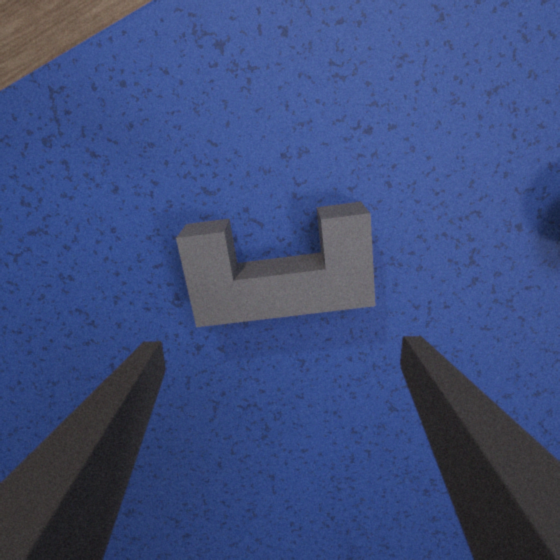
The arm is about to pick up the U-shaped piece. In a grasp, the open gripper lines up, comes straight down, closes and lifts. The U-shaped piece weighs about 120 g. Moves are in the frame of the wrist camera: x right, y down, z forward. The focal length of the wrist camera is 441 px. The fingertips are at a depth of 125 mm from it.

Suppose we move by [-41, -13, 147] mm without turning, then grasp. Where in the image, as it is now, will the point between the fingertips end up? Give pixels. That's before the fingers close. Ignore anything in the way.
[214, 292]

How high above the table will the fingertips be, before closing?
13 mm

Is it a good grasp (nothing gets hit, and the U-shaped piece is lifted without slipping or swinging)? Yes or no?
No

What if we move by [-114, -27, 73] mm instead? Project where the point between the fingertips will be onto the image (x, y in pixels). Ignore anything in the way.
[27, 266]

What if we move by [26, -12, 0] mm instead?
[374, 310]

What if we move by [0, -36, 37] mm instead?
[281, 237]

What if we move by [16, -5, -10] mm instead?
[344, 339]

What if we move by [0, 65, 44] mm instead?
[281, 503]

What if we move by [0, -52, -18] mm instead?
[282, 151]

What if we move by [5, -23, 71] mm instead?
[292, 273]
